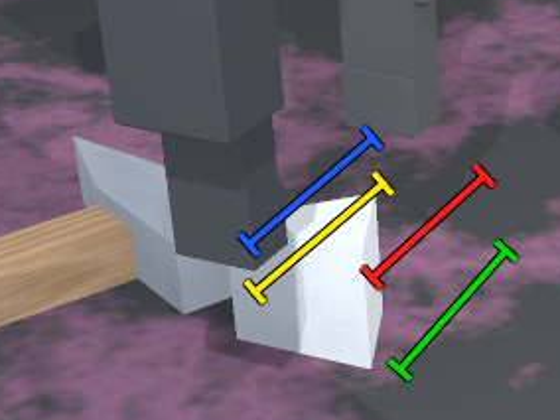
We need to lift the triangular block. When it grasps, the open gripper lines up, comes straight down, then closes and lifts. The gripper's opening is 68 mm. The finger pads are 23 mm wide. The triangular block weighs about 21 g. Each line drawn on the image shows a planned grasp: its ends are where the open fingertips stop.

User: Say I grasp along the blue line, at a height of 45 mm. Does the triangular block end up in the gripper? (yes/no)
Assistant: no
